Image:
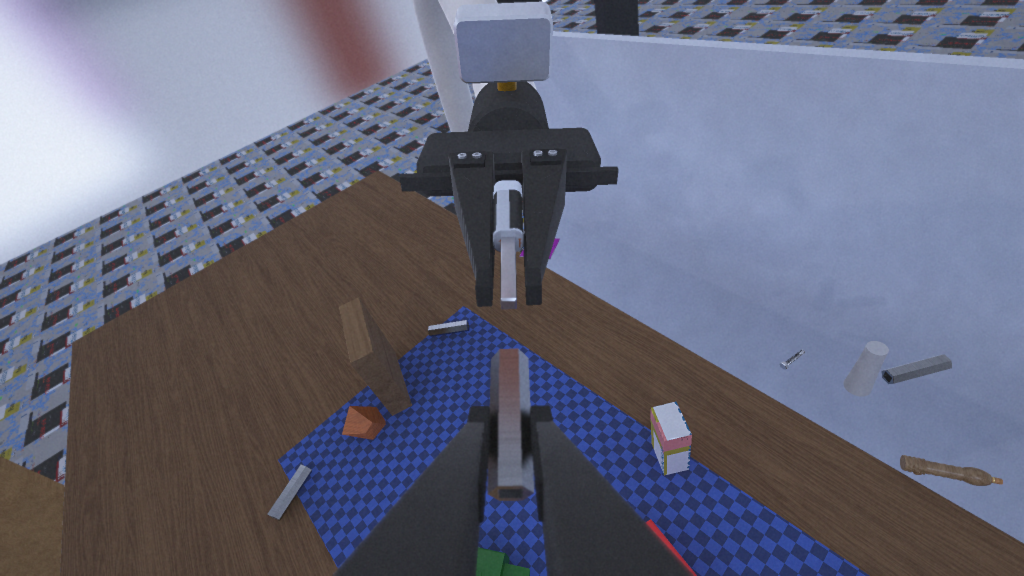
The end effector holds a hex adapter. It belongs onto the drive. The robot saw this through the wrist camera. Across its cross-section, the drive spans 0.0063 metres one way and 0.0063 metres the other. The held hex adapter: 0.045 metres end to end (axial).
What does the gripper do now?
It's lined up and straight, so push it straight on.
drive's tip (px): (508, 305)
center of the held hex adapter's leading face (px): (509, 357)
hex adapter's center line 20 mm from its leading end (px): (510, 410)
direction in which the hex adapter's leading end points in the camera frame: [-0.01, -0.71, 0.70]
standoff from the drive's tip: 25.0 mm
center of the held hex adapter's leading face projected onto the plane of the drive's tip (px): (509, 304)
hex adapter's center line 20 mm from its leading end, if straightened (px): (510, 410)
